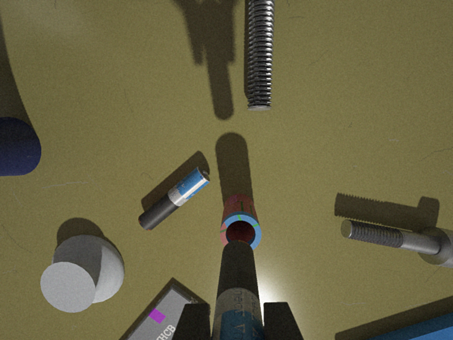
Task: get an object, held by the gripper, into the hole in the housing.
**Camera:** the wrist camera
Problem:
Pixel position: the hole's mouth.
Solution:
(240, 234)
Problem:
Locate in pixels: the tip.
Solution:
(237, 253)
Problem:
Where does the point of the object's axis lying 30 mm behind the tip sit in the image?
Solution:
(238, 338)
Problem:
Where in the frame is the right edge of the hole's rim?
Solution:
(255, 234)
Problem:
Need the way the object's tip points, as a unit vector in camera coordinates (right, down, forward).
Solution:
[0.06, -0.16, 0.98]
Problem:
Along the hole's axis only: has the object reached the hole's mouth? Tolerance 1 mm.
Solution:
no
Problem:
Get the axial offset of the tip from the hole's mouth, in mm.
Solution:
16.9 mm
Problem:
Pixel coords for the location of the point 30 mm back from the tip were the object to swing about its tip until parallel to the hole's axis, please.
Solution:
(239, 338)
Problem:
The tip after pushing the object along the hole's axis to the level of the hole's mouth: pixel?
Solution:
(237, 231)
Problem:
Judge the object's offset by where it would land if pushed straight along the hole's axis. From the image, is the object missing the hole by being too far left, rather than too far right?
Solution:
Yes
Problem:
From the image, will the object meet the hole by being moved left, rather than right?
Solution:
No
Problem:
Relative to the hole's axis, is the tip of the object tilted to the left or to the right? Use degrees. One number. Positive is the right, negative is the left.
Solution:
+1
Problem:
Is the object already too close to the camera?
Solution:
Yes
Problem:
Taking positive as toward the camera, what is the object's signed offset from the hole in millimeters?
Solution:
+1.4 mm
